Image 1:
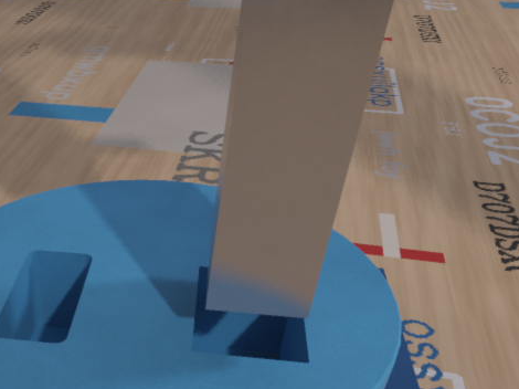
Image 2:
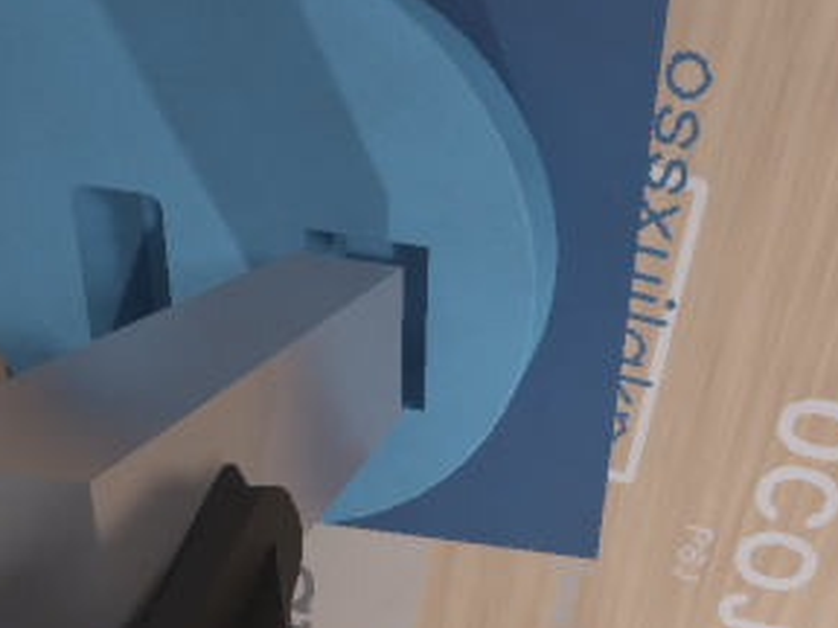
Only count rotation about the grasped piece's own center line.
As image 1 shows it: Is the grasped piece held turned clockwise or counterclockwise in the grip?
clockwise
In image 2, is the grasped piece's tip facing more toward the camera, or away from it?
away
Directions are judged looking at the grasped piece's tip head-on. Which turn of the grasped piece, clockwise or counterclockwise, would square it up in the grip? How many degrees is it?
clockwise, 9 degrees
